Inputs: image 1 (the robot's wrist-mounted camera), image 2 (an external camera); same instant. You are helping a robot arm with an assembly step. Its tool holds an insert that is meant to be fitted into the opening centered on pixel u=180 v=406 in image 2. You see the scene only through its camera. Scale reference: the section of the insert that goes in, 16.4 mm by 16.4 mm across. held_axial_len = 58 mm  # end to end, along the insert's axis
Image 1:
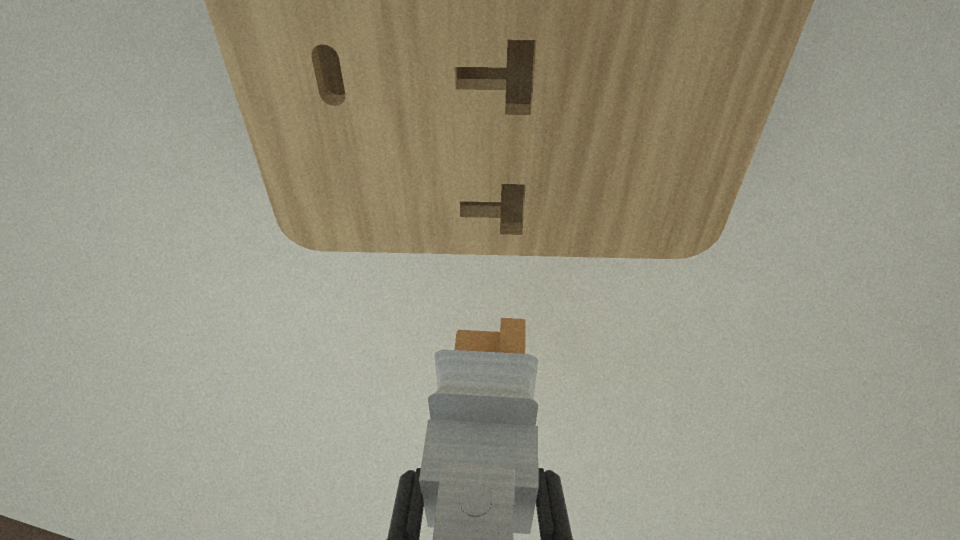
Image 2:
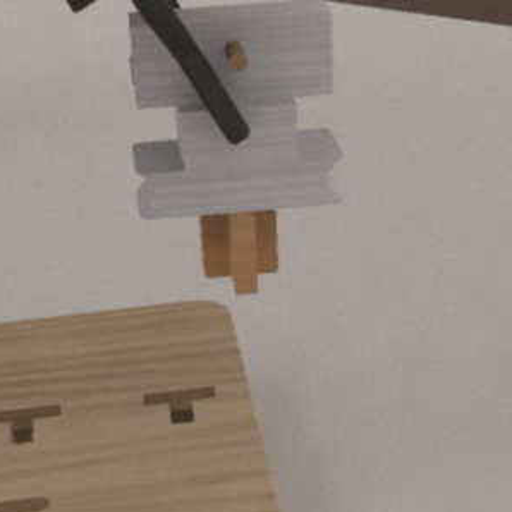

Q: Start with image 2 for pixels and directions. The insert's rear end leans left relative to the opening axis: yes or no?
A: No
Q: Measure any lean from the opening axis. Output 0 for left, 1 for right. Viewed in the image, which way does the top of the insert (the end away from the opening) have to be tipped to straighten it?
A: 0
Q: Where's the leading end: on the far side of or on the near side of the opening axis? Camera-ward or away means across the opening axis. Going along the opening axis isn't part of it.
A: Far side
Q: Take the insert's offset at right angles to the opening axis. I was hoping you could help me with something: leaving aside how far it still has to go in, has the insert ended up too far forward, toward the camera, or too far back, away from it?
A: back
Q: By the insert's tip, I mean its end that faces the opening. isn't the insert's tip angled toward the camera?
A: no
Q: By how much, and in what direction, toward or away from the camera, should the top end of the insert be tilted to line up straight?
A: 2° away from the camera
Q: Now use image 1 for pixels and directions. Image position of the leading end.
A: (490, 337)
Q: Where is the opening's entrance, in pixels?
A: (491, 210)
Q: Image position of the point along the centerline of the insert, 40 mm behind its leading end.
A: (479, 500)
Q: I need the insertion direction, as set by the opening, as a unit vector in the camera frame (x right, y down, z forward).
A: [0.03, -0.70, 0.71]
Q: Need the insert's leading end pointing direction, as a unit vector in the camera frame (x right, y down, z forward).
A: [0.07, -0.72, 0.69]
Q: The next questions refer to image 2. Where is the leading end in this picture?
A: (242, 279)
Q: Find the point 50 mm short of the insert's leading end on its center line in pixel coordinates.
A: (231, 52)
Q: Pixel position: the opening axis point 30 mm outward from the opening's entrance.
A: (166, 284)
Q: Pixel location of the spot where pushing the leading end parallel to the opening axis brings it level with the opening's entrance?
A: (253, 396)
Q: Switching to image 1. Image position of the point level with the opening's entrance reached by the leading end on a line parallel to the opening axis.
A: (492, 256)
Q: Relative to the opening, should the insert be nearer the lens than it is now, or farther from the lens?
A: Nearer
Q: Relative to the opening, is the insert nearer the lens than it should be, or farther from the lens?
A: Farther
